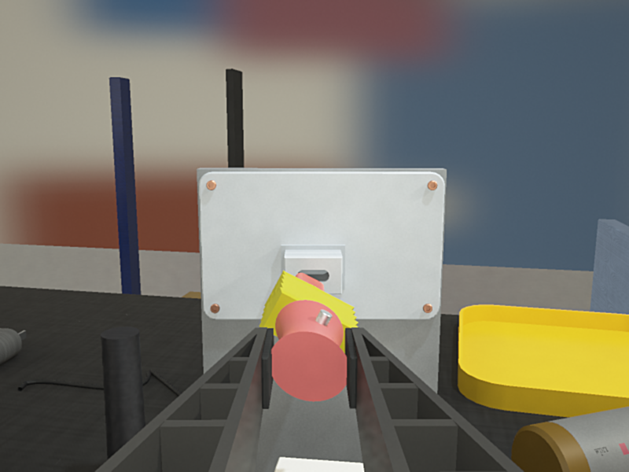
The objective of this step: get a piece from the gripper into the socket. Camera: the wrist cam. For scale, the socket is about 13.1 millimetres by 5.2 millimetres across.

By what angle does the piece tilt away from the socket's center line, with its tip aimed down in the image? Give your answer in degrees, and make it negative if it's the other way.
0
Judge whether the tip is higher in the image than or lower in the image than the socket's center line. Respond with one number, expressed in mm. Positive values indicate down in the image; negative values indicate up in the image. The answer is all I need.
1.9
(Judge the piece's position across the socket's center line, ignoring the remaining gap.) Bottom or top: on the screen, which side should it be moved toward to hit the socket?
top
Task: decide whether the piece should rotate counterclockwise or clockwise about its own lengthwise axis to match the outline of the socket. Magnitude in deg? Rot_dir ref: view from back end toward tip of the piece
Counterclockwise, 28 degrees
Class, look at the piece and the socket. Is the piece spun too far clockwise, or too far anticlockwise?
clockwise
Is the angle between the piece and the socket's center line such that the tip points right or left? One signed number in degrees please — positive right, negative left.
0
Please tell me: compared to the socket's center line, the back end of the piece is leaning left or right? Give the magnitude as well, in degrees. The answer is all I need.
0 degrees
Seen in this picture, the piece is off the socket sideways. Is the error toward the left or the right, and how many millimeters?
Toward the left, 1.6 mm
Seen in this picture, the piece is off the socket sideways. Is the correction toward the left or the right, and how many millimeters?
Toward the right, 1.6 mm
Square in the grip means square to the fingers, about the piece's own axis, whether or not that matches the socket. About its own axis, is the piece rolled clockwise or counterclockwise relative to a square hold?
Clockwise
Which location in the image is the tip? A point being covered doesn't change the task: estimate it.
(309, 282)
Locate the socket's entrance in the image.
(313, 275)
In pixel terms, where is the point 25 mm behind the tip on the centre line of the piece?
(309, 300)
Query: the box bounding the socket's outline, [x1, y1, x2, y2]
[297, 269, 329, 282]
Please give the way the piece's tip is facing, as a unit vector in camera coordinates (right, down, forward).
[-0.01, -0.18, 0.98]
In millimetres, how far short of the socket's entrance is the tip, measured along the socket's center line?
Hard to tell from nearly end-on: probably 0 to 22 mm. A look from the side would settle it.
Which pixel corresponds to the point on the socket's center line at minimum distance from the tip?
(313, 277)
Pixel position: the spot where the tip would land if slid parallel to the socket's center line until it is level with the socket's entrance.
(309, 280)
